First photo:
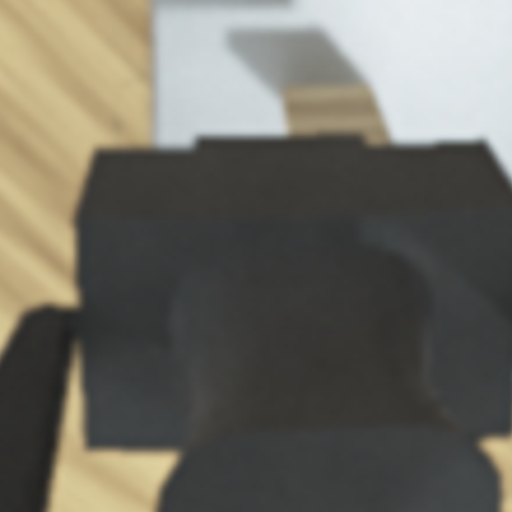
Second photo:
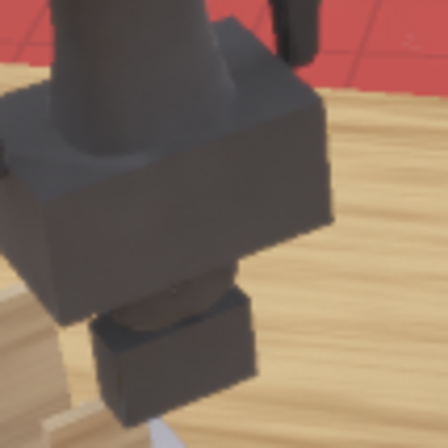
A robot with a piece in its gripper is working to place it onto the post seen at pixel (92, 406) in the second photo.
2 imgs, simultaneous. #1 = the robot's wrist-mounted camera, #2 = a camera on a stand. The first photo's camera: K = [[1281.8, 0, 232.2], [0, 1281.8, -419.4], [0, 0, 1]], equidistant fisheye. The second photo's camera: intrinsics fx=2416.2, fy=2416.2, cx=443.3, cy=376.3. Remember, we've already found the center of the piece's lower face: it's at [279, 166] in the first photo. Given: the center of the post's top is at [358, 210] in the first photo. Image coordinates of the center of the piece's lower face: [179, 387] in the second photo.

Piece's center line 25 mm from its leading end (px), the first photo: [291, 259]
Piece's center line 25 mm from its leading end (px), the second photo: [157, 222]
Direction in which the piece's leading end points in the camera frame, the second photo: [0.03, 0.76, 0.64]
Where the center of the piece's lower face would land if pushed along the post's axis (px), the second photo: [183, 409]
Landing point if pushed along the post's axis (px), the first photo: [277, 155]

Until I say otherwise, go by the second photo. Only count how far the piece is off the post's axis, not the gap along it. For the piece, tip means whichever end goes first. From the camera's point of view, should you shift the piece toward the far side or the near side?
The far side

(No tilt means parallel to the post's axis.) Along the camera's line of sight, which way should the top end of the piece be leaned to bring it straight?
Away from the camera

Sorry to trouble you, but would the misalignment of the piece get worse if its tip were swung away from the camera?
Yes

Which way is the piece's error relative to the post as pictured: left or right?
Right

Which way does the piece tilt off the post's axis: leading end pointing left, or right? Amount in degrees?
Left, 1.2°

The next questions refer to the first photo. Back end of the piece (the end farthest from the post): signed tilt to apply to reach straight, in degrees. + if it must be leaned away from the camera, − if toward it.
2.6°

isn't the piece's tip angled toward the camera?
no
